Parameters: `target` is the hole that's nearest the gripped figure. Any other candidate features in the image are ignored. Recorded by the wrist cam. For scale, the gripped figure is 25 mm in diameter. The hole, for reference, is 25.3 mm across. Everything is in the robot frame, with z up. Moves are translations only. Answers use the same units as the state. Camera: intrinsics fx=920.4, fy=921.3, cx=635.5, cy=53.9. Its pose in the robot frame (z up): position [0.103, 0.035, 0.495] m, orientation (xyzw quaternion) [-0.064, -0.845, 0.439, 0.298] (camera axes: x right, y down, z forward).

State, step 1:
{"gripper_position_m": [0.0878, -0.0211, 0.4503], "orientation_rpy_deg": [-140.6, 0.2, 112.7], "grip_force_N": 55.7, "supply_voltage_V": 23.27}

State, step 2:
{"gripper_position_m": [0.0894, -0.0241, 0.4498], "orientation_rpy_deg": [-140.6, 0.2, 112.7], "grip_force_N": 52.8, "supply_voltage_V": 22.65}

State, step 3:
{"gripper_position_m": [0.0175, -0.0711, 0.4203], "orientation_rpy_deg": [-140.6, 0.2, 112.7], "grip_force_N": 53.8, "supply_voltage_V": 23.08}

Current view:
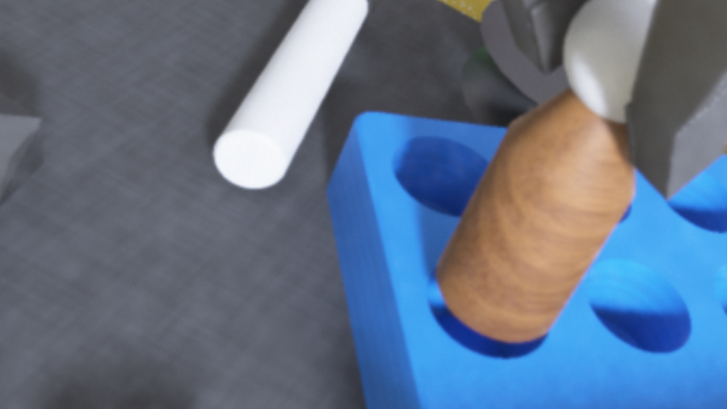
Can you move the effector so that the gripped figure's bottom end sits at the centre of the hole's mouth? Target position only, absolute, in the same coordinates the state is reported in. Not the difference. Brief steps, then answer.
Now at [0.0175, -0.0711, 0.4203]
Move by [0.0000, 0.0001, -0.0041]
x: 0.0175 + 0.0000 = 0.0175
y: -0.0711 + 0.0001 = -0.0710
z: 0.4203 - 0.0041 = 0.4162
Answer: [0.0175, -0.0710, 0.4162]

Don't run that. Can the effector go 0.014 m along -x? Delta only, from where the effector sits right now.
[-0.0140, 0.0000, 0.0000]

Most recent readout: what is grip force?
53.8 N
